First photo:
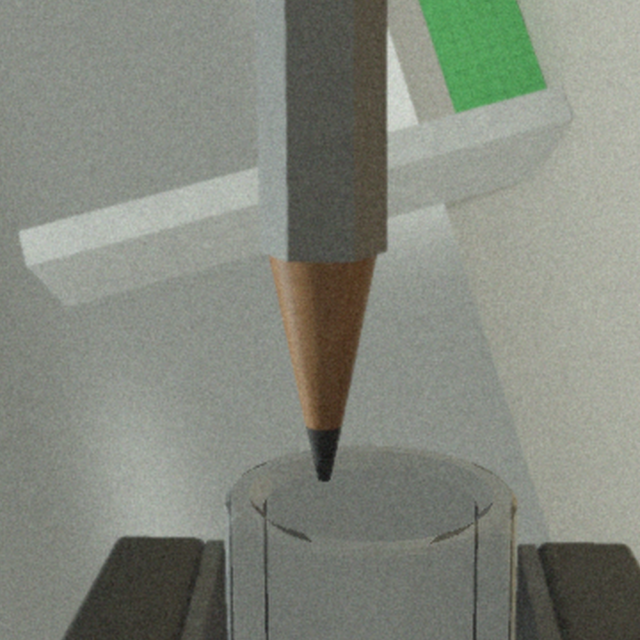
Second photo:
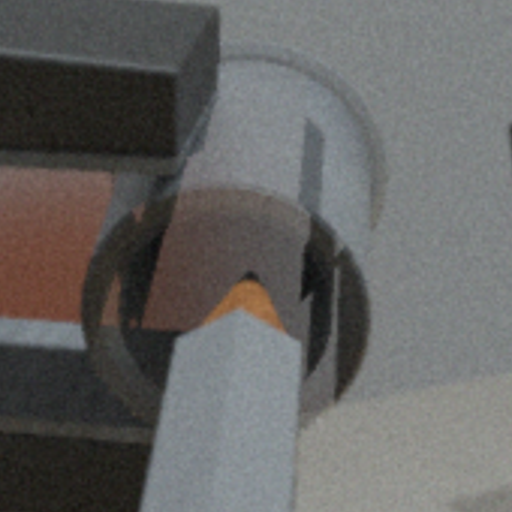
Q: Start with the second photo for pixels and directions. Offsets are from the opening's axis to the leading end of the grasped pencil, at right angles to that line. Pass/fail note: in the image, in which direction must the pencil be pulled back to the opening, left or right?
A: Left
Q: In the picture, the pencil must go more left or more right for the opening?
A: More left
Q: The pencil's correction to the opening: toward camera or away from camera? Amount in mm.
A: Away from camera, 4.0 mm.
